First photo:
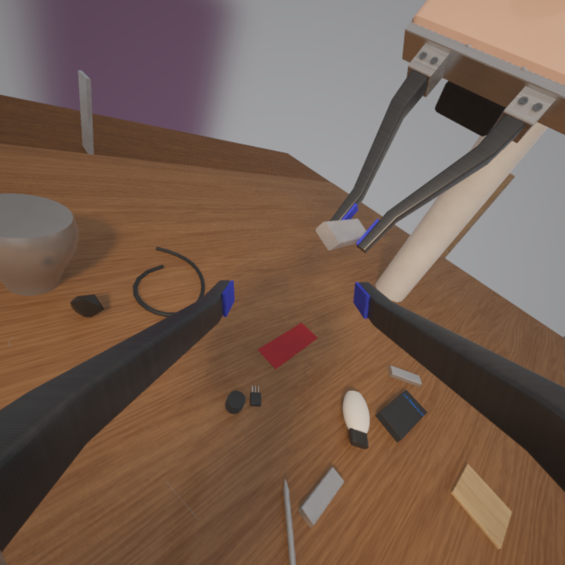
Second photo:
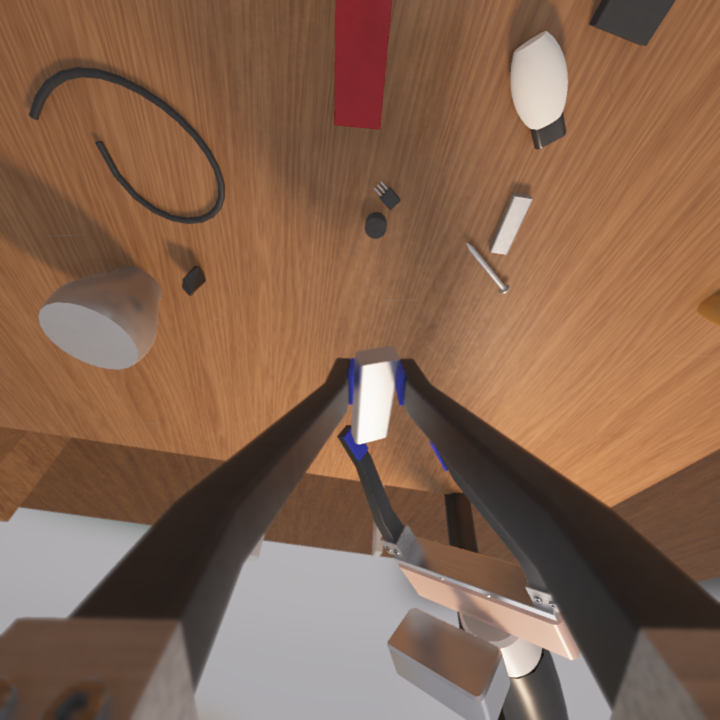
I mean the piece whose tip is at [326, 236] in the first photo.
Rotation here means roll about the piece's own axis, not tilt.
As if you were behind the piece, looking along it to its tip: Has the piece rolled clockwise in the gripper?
No

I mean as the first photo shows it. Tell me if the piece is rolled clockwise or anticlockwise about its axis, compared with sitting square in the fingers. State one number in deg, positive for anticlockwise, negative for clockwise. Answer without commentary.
-18

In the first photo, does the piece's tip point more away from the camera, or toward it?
Toward

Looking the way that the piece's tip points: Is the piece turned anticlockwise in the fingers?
Yes

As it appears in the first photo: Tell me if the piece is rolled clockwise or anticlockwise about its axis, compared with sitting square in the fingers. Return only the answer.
Clockwise
